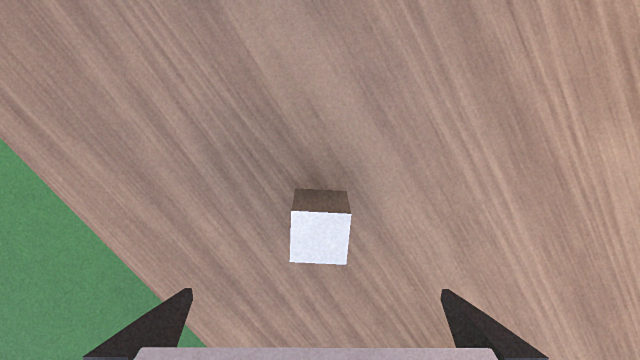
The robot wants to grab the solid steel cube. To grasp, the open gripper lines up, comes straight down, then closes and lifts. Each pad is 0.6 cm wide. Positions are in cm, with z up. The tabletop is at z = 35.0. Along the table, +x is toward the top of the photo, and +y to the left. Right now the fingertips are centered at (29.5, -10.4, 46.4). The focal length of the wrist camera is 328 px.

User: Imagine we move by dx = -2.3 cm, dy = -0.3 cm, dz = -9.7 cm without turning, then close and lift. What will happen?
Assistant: It's held firmly, and lifts cleanly.

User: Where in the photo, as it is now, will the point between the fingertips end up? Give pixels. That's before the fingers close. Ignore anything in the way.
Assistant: (322, 228)

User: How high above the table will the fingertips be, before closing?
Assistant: 1.7 cm
